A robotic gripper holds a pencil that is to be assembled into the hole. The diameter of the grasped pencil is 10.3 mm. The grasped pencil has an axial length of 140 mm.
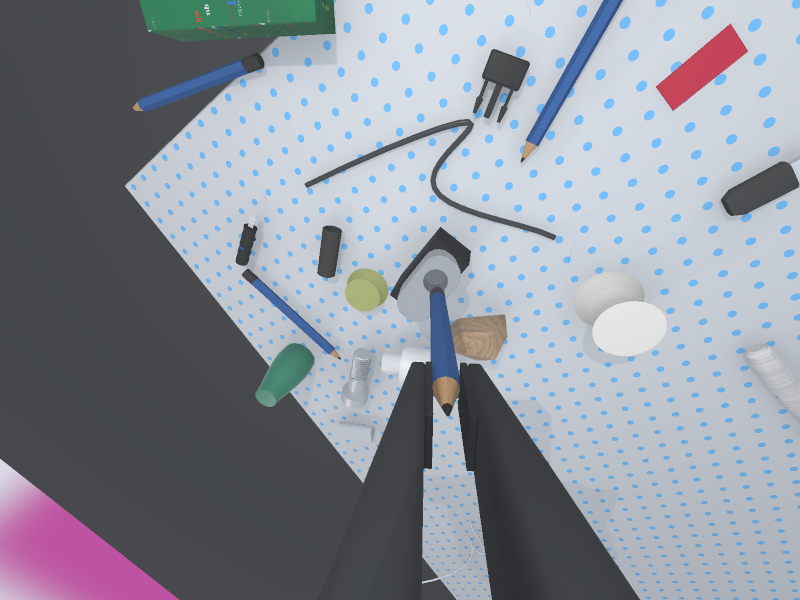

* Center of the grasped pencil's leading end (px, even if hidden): x=437, y=293
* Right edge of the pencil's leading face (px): x=443, y=294
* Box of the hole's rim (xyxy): [423, 269, 447, 293]
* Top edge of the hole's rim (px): x=435, y=269
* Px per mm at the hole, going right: 1.4
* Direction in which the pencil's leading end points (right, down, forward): [0.09, -0.26, 0.96]

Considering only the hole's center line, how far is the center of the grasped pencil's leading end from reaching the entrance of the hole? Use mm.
Unclear when looking along the axis: roughly 4 to 29 mm. A look from the side would help.
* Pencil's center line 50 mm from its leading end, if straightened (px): x=438, y=319
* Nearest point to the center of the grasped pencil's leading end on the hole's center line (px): x=435, y=285
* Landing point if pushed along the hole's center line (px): x=436, y=289

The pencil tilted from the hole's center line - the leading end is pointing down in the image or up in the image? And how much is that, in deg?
Down, 2 deg

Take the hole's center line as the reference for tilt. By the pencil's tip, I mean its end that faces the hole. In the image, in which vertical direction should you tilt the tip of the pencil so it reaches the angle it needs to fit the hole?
Up

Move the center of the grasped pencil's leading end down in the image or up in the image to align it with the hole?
Up
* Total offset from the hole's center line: 6.0 mm
